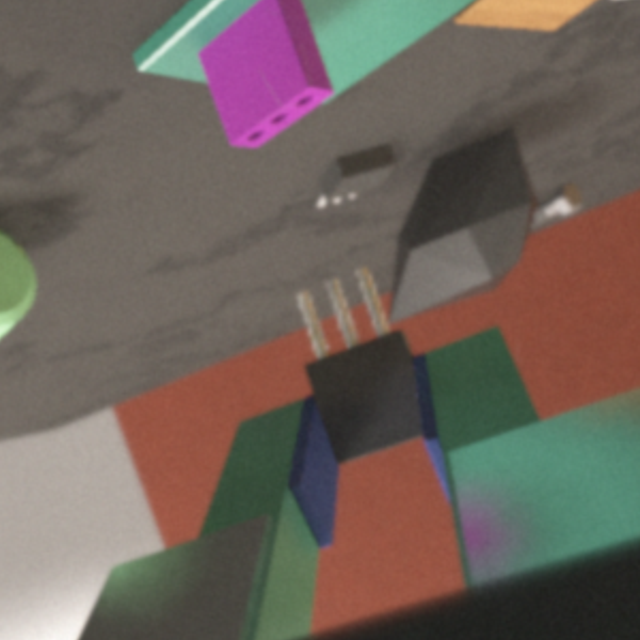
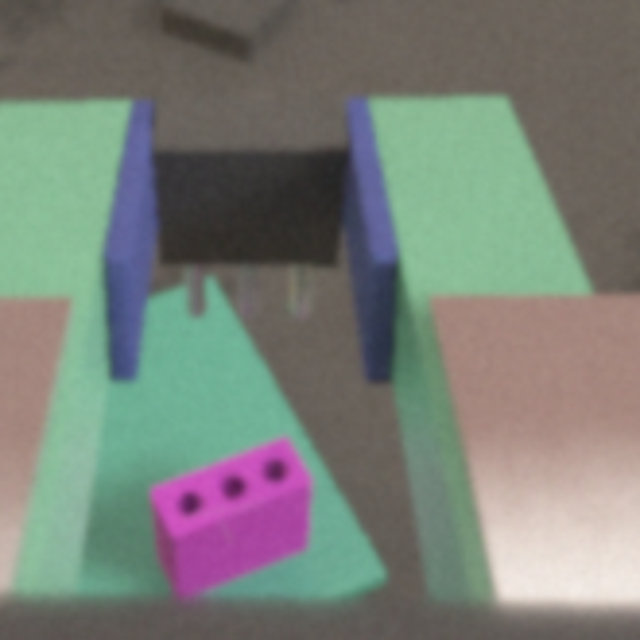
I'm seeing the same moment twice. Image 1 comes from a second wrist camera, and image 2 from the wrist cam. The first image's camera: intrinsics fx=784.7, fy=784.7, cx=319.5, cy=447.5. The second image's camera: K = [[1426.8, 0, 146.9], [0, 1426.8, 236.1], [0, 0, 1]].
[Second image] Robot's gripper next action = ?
Swing the gripped part's rear end 4° further from the camera, pivoting on its leading end. Twist it 25° anticlockwise, as seen from its rear end. Shift the gripped part 1.9 mm to the left and 5.0 mm nearer to the camera. Then guide it straight in.
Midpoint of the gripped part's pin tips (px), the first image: (332, 281)
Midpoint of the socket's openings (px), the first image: (281, 119)
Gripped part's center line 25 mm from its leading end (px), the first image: (383, 431)
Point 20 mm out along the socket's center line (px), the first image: (326, 245)
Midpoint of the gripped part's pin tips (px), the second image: (248, 309)
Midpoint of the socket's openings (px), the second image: (231, 485)
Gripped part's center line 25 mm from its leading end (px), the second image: (249, 143)
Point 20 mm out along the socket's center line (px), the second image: (229, 378)
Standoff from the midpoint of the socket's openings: 24.6 mm
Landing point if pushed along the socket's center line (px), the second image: (248, 446)
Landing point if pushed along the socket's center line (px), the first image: (278, 133)

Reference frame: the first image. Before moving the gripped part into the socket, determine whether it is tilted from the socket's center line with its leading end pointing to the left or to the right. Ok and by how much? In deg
Right, 1°
